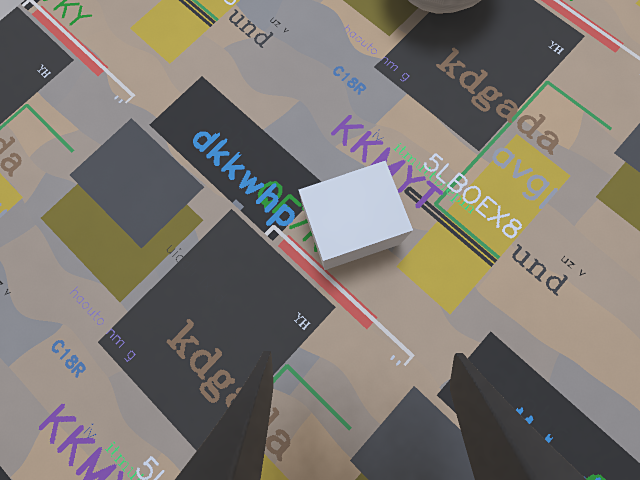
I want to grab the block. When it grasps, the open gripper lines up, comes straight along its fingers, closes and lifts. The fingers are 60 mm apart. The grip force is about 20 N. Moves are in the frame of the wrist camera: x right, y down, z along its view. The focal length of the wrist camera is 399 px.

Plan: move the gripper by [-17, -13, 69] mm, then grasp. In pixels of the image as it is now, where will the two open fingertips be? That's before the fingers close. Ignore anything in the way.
[254, 299] and [372, 300]

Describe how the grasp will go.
The fingers miss it, and close on air.

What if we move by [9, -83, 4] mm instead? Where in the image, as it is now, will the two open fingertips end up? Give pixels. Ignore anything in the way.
[298, 126] and [472, 125]

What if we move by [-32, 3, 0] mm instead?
[177, 375] and [355, 377]

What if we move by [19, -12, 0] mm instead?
[328, 331] and [508, 332]

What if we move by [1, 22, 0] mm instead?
[275, 432] and [454, 435]
